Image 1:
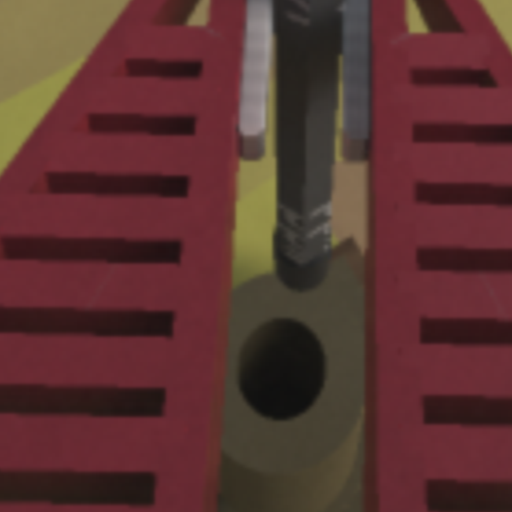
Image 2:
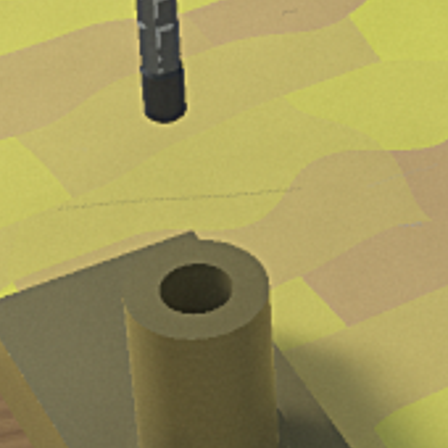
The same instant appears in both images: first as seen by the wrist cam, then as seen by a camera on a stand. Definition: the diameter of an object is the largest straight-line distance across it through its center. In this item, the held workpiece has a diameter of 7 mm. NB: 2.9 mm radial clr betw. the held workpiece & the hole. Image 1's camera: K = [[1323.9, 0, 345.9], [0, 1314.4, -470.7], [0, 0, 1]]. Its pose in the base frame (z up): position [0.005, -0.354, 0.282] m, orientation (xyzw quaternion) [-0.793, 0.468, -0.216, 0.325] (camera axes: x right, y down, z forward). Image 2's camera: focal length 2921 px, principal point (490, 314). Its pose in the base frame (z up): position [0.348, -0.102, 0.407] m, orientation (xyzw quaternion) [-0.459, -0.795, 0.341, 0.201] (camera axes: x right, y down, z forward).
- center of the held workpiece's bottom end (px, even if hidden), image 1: (302, 263)
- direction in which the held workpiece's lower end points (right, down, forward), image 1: [-0.03, 0.72, 0.70]
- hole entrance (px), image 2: (196, 288)
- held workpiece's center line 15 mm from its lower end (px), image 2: (159, 41)
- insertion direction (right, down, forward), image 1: [-0.04, 0.72, 0.70]
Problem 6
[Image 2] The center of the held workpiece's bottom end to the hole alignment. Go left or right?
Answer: right
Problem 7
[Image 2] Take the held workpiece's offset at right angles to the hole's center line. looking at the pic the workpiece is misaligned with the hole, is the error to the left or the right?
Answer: to the left
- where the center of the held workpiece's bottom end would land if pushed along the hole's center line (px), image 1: (297, 354)
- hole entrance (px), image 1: (281, 367)
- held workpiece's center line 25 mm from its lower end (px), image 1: (303, 188)
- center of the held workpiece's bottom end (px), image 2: (165, 113)
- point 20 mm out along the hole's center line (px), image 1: (282, 326)
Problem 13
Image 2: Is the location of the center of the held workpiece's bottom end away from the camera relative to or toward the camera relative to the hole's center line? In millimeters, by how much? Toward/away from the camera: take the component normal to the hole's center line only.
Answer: 1 mm toward
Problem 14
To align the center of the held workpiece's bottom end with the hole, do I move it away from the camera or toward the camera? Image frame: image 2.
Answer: away
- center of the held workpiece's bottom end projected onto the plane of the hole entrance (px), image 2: (181, 294)
